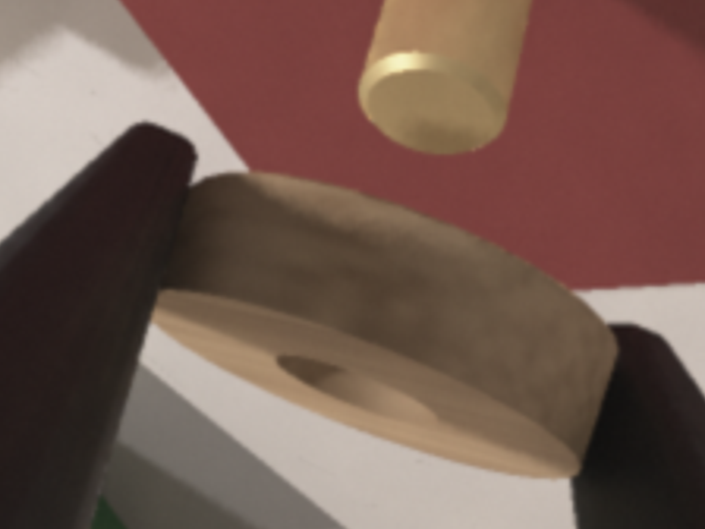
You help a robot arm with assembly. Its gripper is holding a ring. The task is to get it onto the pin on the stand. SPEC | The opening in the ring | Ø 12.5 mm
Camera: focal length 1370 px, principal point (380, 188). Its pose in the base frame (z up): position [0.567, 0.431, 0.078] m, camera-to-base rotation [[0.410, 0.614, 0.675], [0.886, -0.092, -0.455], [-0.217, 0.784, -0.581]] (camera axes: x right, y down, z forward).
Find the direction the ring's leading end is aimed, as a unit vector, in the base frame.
[-0.18, 0.25, -0.95]

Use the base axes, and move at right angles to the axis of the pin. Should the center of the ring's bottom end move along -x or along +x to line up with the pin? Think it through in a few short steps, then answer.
Move right ≈ -0.9 mm, along [0.53, 0.85, 0.00]
Move farther from the camera ≈ -0.2 mm, along [0.85, -0.53, 0.00]
x: -0.9 × 0.53 + -0.2 × 0.85 = -0.6 mm
Answer: -x

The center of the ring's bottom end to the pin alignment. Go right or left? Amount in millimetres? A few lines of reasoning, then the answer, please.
Leading end at (399, 277), pin at (429, 113)
Gap along the axis ≈ 15.6 mm
Pushed straight on, it lands at (440, 117)
Its miss has a component of 11.2 px right
Scale that way ≈ 12.53 px/mm
Offset = 11.2 / 12.53 = 0.9 mm
Answer: Left, 0.9 mm

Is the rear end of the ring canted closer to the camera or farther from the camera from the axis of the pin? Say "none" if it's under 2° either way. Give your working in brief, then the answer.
If it were straight, the ring would be seen about 58° from end-on
It's seen about 75° from end-on
Its rear end leans 75 - 58 = 17° farther from the camera, so its leading end points closer to the camera
Answer: Farther

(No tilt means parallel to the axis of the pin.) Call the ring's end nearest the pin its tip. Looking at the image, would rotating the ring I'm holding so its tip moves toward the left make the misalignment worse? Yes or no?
No

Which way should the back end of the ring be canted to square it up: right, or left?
It should be canted right.

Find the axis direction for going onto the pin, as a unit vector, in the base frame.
[0.00, 0.00, -1.00]

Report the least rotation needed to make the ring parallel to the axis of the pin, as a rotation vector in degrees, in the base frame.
[-14, -11, 0]

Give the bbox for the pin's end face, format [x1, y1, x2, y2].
[367, 69, 493, 154]

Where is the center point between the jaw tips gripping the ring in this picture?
(387, 276)

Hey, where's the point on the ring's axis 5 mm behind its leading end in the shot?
(375, 340)

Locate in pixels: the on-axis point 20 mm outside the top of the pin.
(374, 324)

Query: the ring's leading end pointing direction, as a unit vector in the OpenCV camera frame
[0.35, -0.88, 0.32]
